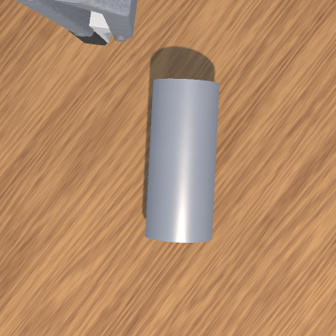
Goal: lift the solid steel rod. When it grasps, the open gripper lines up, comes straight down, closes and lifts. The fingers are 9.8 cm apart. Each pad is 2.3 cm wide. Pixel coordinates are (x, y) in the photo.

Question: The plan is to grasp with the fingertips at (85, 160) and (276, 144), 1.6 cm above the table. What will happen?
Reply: It's held firmly, and lifts cleanly.
